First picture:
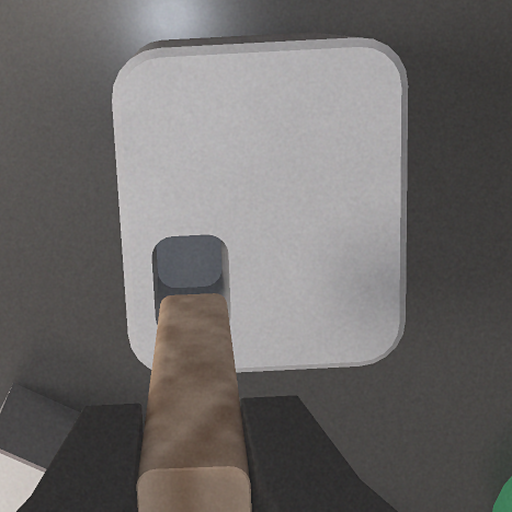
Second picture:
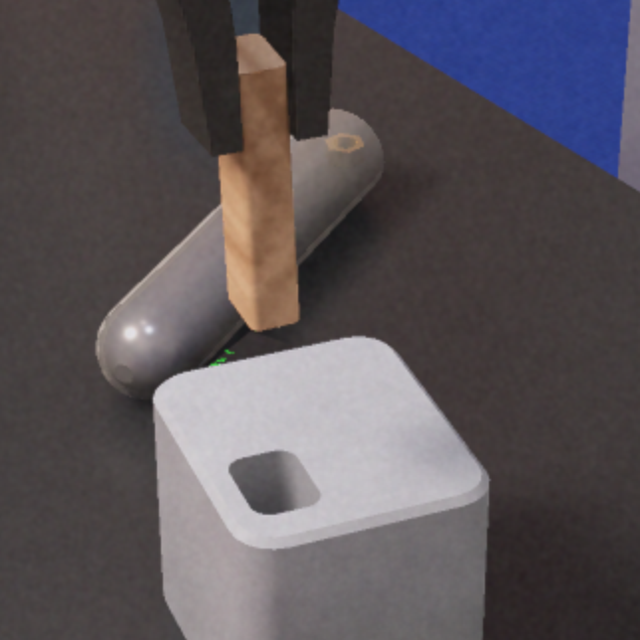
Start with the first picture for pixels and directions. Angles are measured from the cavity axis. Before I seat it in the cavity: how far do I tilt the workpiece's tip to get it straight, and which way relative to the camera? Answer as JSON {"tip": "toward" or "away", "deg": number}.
{"tip": "toward", "deg": 2}
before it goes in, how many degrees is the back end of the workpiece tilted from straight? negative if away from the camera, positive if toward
+2°
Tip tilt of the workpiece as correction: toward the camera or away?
As correction, the tip should be tilted 2° toward the camera.
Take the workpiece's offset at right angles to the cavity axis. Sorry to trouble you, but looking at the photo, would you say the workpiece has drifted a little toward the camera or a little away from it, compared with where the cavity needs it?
toward
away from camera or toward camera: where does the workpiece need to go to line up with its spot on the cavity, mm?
away from camera, 3.4 mm
